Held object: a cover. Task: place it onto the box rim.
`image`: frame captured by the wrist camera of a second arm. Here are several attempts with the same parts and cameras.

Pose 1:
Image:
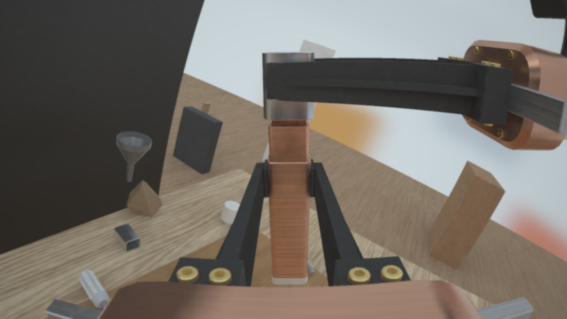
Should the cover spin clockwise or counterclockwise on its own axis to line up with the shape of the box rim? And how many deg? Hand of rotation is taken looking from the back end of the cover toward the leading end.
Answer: 0 deg

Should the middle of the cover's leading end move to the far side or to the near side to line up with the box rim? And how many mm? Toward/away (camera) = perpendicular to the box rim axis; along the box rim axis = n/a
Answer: 0.0 mm

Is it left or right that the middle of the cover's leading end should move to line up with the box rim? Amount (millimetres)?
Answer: 0.0 mm

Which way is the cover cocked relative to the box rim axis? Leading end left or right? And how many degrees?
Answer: 0 deg

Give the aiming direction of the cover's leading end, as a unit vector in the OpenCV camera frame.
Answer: [0.01, 0.93, 0.38]

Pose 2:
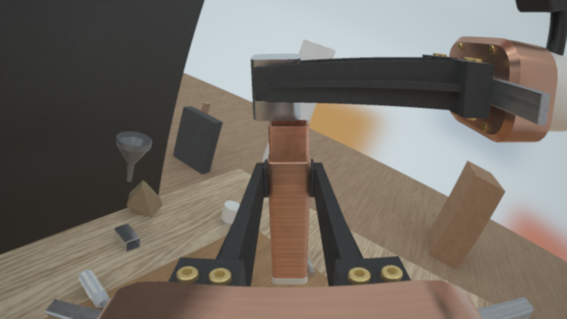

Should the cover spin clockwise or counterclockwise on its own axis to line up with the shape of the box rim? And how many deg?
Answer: 0 deg

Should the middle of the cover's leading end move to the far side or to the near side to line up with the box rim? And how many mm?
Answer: near side, 10.6 mm

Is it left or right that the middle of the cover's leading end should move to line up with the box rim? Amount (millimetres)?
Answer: right, 6.1 mm

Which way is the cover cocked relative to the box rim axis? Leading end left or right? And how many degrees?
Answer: 0 deg

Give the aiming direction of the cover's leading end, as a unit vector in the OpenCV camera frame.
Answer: [0.01, 0.88, 0.48]

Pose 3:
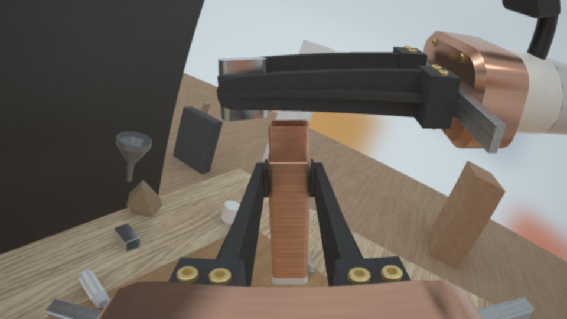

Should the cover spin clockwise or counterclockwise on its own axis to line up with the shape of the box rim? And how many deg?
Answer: clockwise, 18 deg

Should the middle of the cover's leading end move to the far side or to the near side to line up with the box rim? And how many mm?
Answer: near side, 17.0 mm

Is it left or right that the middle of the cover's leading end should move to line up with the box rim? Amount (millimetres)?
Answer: right, 24.0 mm

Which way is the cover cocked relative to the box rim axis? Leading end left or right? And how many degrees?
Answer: left, 1 deg

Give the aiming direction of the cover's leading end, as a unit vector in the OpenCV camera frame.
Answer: [-0.01, 0.92, 0.40]

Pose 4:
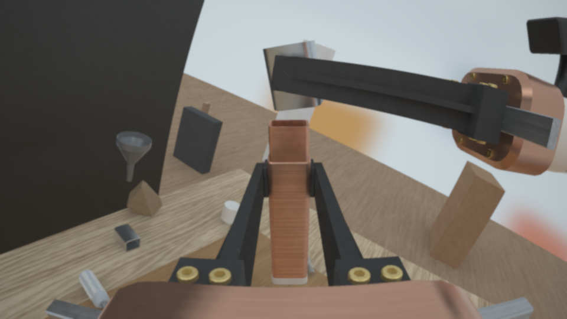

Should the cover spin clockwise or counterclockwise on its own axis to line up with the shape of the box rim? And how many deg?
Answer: counterclockwise, 14 deg

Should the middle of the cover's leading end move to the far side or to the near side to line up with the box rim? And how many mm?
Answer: near side, 6.8 mm

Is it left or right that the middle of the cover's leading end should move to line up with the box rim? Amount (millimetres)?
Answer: left, 5.5 mm

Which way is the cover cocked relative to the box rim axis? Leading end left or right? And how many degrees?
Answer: right, 9 deg

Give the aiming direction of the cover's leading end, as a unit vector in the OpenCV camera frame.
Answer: [0.17, 0.91, 0.38]

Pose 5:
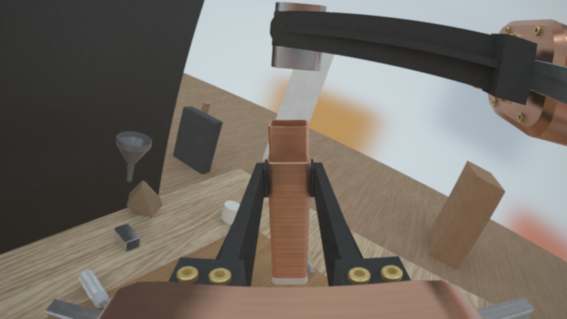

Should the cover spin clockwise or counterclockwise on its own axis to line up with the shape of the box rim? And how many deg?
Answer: counterclockwise, 2 deg

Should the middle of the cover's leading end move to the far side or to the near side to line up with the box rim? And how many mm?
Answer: near side, 6.4 mm

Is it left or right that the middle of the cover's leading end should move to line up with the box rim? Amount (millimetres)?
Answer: left, 3.8 mm

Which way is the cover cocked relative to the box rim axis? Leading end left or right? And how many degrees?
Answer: left, 5 deg

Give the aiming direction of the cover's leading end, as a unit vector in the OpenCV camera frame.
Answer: [-0.07, 0.91, 0.41]

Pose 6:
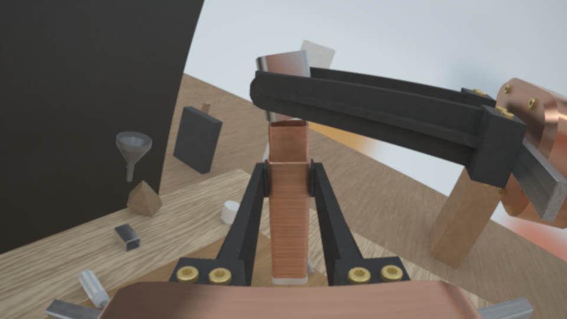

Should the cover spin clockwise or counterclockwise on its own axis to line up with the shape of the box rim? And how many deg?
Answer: clockwise, 12 deg

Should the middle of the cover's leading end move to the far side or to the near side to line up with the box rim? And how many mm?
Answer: near side, 1.9 mm

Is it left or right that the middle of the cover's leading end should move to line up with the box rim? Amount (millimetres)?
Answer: left, 0.9 mm

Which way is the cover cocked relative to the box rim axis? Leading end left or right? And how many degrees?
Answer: right, 9 deg

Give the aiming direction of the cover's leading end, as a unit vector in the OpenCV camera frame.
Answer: [0.16, 0.95, 0.27]

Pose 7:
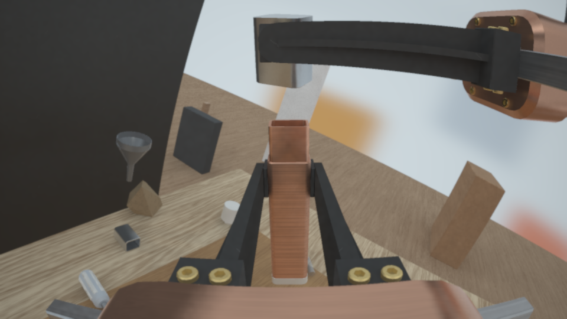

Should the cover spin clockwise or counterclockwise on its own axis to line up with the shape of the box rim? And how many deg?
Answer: counterclockwise, 29 deg

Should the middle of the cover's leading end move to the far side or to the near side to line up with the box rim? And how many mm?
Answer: near side, 0.1 mm

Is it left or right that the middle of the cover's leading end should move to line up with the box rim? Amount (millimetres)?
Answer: right, 2.1 mm

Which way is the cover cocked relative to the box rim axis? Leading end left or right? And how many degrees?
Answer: 0 deg

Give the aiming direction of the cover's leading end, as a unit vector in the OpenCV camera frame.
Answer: [0.02, 0.85, 0.53]

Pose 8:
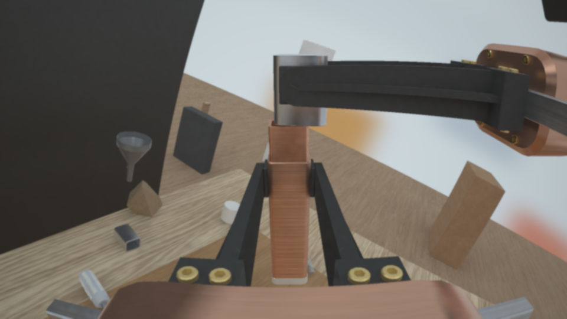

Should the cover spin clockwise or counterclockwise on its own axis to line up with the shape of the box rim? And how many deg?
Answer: counterclockwise, 7 deg

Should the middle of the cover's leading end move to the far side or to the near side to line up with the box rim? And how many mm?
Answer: far side, 6.7 mm

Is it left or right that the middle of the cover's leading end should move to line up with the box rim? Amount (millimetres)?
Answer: left, 6.0 mm

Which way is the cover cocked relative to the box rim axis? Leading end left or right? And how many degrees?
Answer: 0 deg

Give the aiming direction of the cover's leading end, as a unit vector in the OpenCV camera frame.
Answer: [0.01, 0.93, 0.38]
